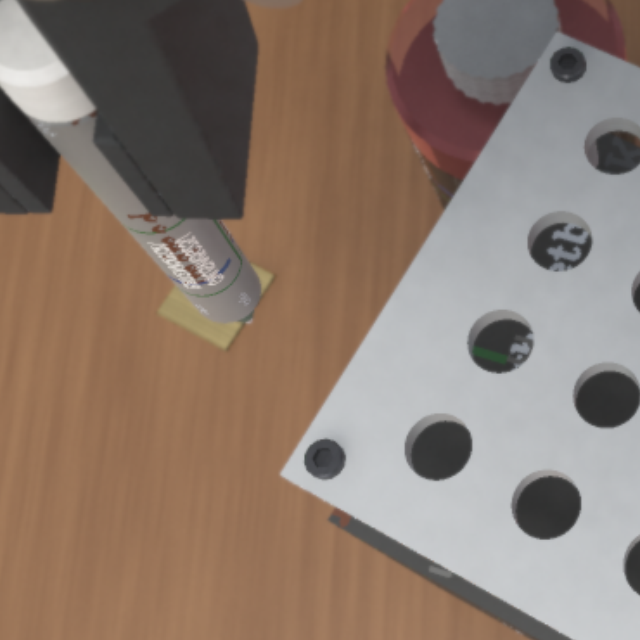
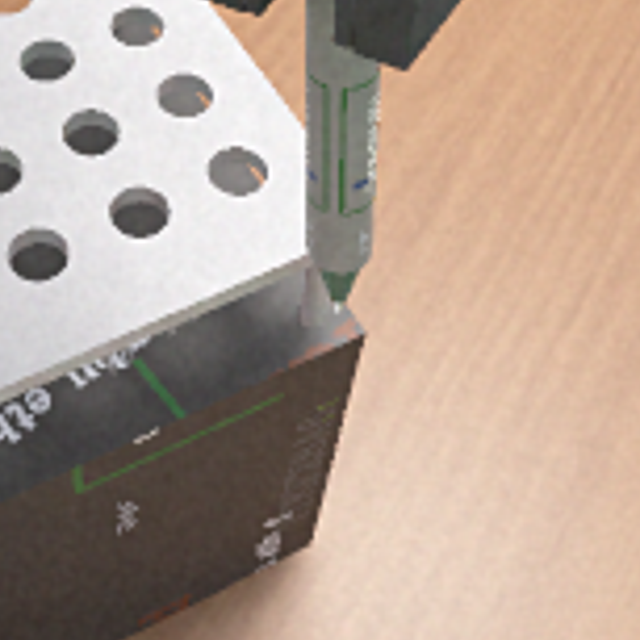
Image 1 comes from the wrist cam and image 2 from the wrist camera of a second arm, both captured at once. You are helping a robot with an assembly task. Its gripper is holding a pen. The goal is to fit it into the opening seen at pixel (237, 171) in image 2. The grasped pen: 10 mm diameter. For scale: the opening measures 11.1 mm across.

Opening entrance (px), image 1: (438, 446)
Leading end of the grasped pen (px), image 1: (249, 320)
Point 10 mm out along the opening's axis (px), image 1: (425, 431)
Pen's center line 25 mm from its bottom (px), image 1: (211, 270)
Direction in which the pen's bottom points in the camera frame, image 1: [-0.07, 0.28, 0.96]
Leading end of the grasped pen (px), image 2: (338, 310)
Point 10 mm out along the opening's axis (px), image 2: (240, 137)
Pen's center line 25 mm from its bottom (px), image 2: (340, 206)
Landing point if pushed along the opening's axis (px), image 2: (332, 334)
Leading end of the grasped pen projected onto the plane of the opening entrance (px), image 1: (266, 336)
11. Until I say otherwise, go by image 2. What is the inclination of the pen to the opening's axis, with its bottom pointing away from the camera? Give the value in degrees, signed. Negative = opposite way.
-6
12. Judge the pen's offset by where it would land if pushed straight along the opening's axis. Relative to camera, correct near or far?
Far
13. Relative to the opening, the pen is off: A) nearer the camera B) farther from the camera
A
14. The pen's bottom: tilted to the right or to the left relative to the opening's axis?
Right
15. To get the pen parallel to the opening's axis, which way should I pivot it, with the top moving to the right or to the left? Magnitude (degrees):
Right, 6°
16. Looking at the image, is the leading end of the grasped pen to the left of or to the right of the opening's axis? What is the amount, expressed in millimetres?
Right, 20 mm
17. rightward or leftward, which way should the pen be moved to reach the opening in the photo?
leftward
